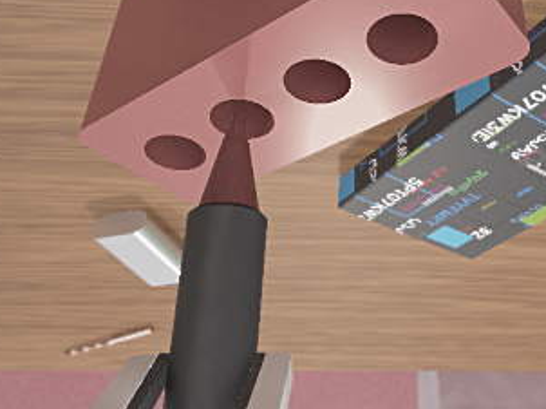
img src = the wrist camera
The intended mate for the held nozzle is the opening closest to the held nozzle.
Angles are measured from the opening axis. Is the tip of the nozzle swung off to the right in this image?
No.
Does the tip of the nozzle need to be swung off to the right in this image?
Yes.
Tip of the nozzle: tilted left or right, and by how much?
Left by 2°
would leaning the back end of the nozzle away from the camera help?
no
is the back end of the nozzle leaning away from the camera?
yes
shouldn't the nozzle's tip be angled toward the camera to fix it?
no
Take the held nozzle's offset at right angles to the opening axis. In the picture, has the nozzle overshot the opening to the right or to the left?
It has overshot to the left.
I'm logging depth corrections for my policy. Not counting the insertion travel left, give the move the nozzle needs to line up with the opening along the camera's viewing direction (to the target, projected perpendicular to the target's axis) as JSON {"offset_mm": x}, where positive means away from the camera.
{"offset_mm": 4}
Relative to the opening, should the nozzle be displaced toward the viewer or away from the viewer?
Away from the viewer
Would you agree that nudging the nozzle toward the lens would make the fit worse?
Yes
